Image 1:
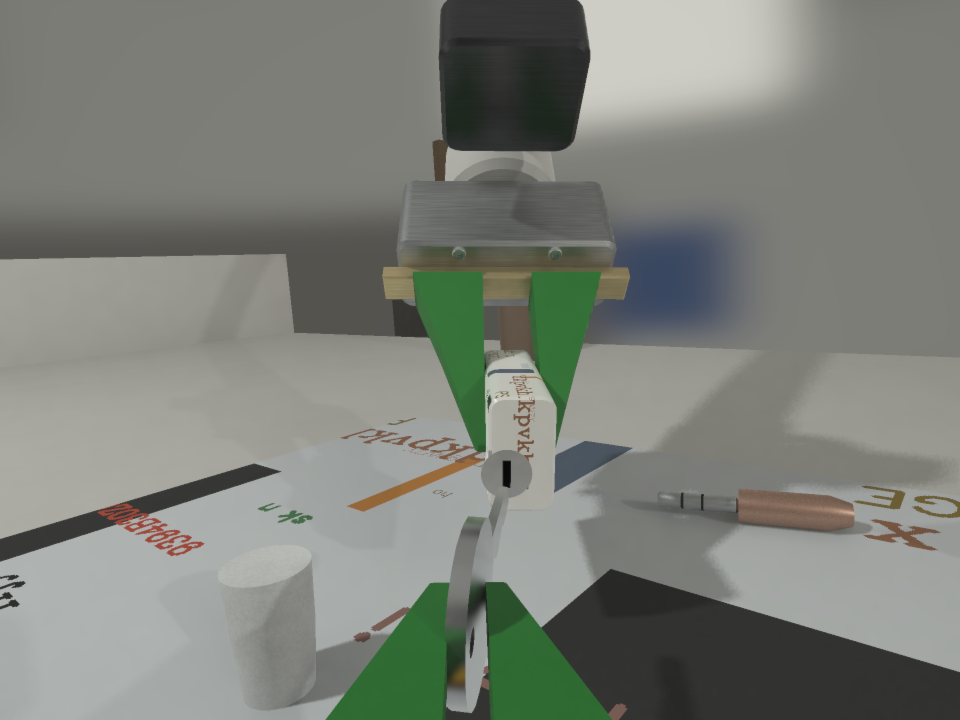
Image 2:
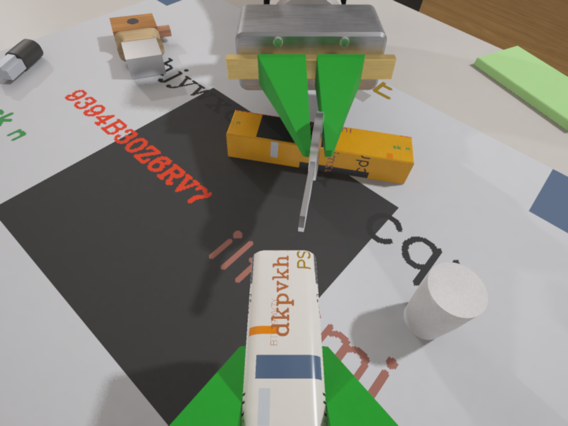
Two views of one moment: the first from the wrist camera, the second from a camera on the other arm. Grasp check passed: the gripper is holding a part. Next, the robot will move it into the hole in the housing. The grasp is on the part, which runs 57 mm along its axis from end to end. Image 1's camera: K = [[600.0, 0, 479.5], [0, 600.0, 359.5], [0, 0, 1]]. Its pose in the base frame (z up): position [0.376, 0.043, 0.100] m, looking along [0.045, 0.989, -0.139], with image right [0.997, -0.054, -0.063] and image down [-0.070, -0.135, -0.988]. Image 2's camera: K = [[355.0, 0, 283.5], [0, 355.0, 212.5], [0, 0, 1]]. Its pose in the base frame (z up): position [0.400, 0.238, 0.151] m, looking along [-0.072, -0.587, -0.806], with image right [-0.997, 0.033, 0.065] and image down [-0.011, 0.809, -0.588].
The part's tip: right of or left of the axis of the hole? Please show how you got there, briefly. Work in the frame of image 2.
Tip at (300, 229), hole at (296, 286)
Gap along the axis ≈ 20.0 mm
Pushed straight in, it lands at (302, 281)
Its miss has a component of 6.4 px right
Scale that way ≈ 3.26 px/mm
Offset = 6.4 / 3.26 = 2.0 mm
Answer: Right

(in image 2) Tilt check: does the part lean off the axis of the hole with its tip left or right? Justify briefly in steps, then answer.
Tip at (300, 229)
50 mm back along its center line: (318, 136)
If it were straight, that would be at (297, 137)
The difference has a component of 20.7 px right
At about 2.34 px/mm, that's 20.7 / 2.34 = 8.8 mm
Its tail end leans asin(8.8 / 50) = 10° that way, so its tip points left
Answer: Left

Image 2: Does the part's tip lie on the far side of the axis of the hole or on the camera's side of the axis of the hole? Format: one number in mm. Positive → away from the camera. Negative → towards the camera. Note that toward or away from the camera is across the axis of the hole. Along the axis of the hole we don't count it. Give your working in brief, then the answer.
Image 2: tip at (300, 229), hole at (296, 286)
Image 1: tip at (504, 496), hole at (506, 474)
Let g be the gap along the axis, d the offset away from image 2's camera, and s the offset to the right in image 2
s ≈ 2.0 mm
In image 2 it looks 18.9 mm out along the axis: 0.88 g - 0.47 d = 18.9
In image 1 it looks 4.9 mm out along the axis: 0.39 g + 0.9 d - 0.2 s = 4.9
Solving: g = 20.0 mm, d = -2.8 mm
Answer: -2.8

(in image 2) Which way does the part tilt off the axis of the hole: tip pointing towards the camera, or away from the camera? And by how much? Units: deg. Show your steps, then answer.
Tip at (300, 229)
50 mm back along its center line: (318, 136)
If it were straight, that would be at (297, 137)
The difference has a component of 1.2 px towards the camera
At about 1.88 px/mm, that's 1.2 / 1.88 = 0.6 mm
Its tail end leans asin(0.6 / 50) = 1° that way, so its tip points away from the camera
Answer: Away, 1°
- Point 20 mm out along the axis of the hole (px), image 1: (512, 508)
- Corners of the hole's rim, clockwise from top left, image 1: (502, 460), (511, 460), (510, 487), (502, 487)
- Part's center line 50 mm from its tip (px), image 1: (463, 635)
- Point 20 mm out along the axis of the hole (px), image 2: (295, 234)
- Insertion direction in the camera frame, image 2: [0.00, 0.77, -0.64]
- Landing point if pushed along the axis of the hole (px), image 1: (499, 463)

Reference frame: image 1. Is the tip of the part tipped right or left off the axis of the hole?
Right

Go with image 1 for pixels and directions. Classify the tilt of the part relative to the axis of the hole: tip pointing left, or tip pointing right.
Right
